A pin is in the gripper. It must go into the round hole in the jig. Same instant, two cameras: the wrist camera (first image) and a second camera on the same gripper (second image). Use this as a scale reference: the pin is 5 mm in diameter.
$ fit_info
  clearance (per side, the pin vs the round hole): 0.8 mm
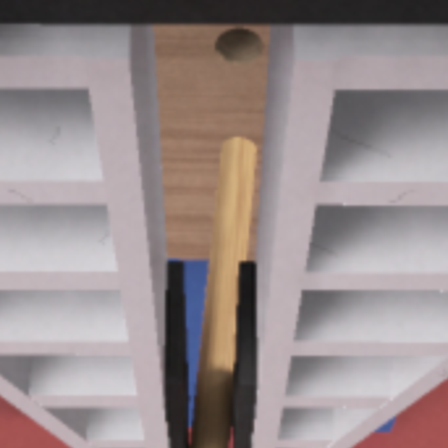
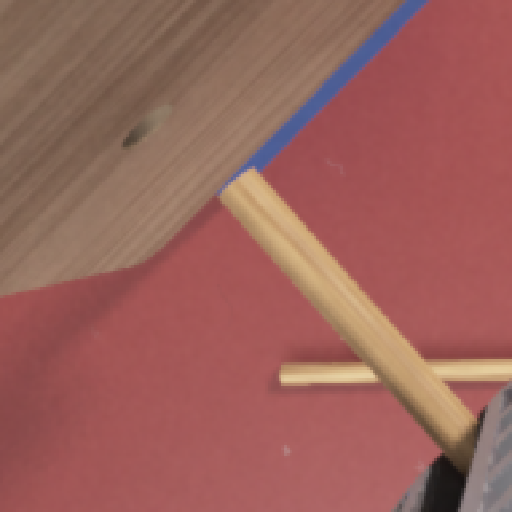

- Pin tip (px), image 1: (238, 149)
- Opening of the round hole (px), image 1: (239, 46)
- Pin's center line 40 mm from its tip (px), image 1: (213, 403)
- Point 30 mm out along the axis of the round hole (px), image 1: (233, 232)
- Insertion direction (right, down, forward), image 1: [0.03, -0.91, 0.41]
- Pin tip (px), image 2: (236, 183)
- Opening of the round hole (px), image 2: (147, 127)
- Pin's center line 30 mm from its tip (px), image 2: (420, 391)
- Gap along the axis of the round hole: 8.2 mm
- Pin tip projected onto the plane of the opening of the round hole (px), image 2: (183, 129)
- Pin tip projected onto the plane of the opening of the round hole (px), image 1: (240, 103)

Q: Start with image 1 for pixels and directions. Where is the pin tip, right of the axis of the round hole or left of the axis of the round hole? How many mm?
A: Right, 0.3 mm

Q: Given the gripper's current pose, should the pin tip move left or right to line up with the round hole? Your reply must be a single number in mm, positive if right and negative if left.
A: -0.3

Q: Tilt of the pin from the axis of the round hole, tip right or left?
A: Right

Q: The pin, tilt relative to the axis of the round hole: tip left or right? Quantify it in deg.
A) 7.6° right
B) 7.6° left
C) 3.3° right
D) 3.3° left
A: C

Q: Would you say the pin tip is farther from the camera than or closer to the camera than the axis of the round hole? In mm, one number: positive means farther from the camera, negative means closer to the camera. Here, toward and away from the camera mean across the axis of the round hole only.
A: 10.9

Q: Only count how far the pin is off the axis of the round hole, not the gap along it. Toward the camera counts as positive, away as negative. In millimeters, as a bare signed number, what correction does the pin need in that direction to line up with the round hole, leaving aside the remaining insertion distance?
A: 10.9
